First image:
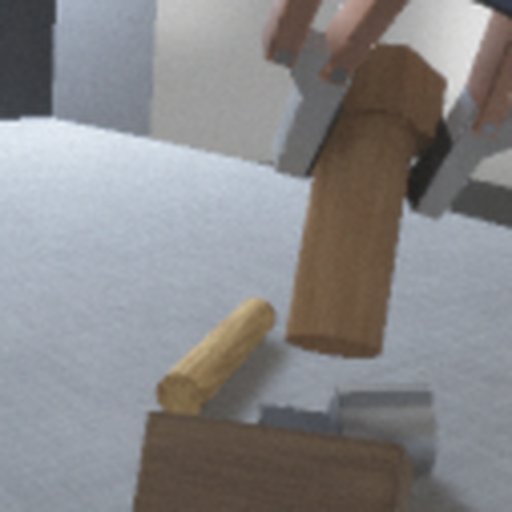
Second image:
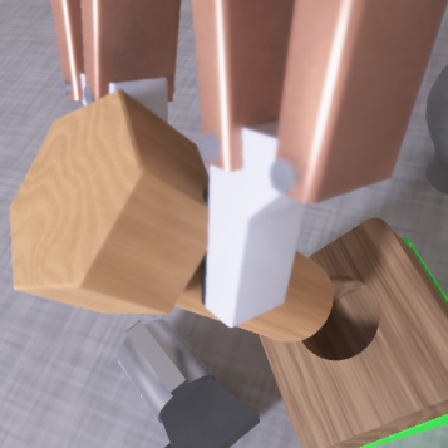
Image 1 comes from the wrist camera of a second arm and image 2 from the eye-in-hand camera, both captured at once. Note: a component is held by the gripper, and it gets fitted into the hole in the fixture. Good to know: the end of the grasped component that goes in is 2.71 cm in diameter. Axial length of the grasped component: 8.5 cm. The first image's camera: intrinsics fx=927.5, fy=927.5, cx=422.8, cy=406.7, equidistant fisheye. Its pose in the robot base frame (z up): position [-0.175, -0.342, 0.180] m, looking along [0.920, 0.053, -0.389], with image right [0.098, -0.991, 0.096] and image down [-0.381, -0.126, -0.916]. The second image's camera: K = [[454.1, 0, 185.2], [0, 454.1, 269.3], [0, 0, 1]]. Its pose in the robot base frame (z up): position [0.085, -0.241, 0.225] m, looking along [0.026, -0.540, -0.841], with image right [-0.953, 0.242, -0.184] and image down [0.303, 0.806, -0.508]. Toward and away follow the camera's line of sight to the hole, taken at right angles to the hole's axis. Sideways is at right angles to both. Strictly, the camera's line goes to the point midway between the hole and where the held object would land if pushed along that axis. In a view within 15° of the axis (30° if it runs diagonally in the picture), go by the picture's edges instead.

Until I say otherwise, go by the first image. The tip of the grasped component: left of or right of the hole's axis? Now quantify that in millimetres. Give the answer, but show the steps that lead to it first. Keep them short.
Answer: Leading end at (332, 347), hole at (312, 443)
Gap along the axis ≈ 27.1 mm
Pushed straight in, it lands at (318, 445)
Its miss has a component of 5.9 px right
Scale that way ≈ 3.73 px/mm
Offset = 5.9 / 3.73 = 1.6 mm
So: right, 1.6 mm
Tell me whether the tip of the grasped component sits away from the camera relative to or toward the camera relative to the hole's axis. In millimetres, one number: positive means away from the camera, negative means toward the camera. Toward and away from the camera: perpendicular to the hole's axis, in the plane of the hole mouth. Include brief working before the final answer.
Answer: The first image: leading end at (332, 347), hole at (312, 443)
The second image: leading end at (292, 299), hole at (335, 317)
Let g be the gap along the axis, d the offset away from the first image's camera, and s the offset to the right in the first image
s ≈ 1.6 mm
In the first image it looks 26.8 mm out along the axis: 1.0 g - 0.09 d = 26.8
In the second image it looks 0.8 mm across the axis (down is positive): 0.89 d - 0.46 s = 0.8
Solving: g = 27.0 mm, d = 1.7 mm
So: 1.7
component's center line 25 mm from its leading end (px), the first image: (346, 260)
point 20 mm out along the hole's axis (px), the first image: (323, 370)
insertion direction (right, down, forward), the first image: [-0.13, 0.98, -0.15]
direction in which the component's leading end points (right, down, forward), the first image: [-0.13, 0.98, -0.15]
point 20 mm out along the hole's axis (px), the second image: (309, 304)
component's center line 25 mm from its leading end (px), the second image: (247, 278)
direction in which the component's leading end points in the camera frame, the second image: [0.65, 0.28, 0.71]
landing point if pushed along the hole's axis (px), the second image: (329, 316)
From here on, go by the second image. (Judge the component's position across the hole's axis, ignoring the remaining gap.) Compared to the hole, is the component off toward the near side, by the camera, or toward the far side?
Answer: Toward the far side, 2.2 mm.
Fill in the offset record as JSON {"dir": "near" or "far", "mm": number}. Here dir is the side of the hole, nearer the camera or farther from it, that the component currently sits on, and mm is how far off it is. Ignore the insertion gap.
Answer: {"dir": "far", "mm": 2.2}
